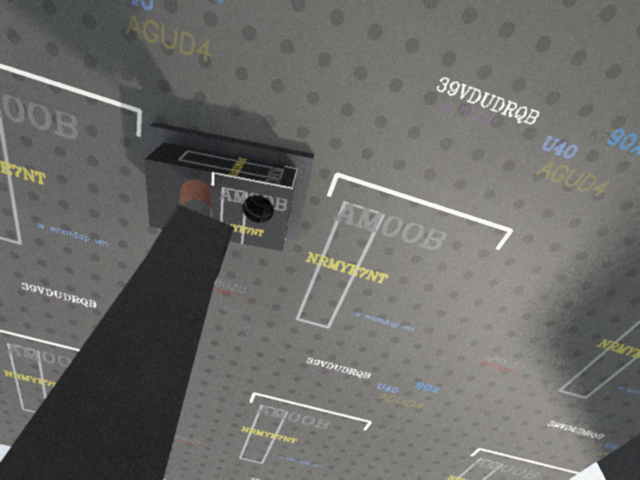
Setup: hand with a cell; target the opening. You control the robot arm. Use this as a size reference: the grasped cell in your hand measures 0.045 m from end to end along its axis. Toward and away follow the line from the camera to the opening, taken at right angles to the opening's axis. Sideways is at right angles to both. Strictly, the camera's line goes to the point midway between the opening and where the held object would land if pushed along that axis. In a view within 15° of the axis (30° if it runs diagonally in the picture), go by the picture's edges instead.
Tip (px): (195, 191)
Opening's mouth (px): (257, 209)
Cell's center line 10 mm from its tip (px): (195, 207)
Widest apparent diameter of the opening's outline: 32 px
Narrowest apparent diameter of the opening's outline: 27 px
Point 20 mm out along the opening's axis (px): (246, 237)
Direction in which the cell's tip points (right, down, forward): [-0.23, -0.64, 0.73]
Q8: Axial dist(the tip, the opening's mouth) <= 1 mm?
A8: No
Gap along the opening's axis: 7.8 mm
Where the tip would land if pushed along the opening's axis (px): (202, 182)
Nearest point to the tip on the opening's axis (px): (254, 219)
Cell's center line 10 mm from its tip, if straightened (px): (186, 205)
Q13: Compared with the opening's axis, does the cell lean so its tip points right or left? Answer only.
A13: Left
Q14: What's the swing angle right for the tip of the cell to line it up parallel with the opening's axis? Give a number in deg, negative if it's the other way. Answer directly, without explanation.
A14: 18
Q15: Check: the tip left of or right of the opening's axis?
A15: Left
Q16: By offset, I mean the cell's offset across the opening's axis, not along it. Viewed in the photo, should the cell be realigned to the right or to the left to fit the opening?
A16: Right
